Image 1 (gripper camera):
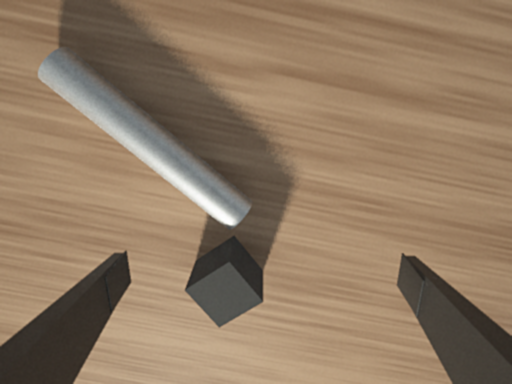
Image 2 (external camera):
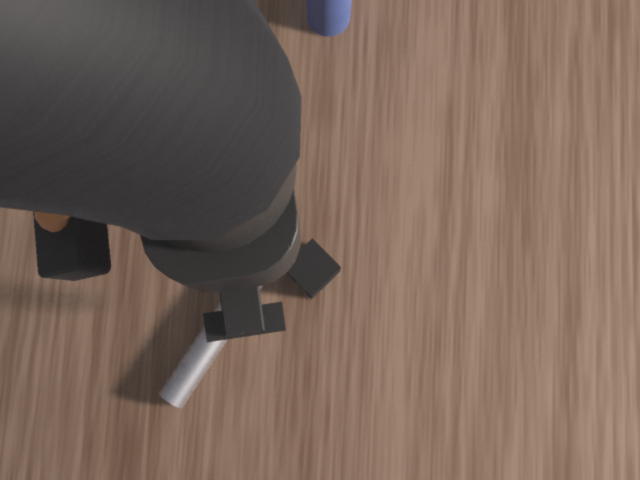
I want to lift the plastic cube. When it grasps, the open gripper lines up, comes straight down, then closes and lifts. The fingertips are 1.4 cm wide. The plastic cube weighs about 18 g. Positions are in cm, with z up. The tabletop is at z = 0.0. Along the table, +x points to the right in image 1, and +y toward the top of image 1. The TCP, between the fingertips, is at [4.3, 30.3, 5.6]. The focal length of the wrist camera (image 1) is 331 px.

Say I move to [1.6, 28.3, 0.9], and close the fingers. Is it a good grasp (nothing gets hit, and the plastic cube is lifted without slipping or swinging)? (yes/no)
no

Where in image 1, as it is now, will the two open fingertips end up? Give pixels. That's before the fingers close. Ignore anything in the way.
[118, 249] and [306, 251]

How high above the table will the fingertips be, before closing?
0.9 cm
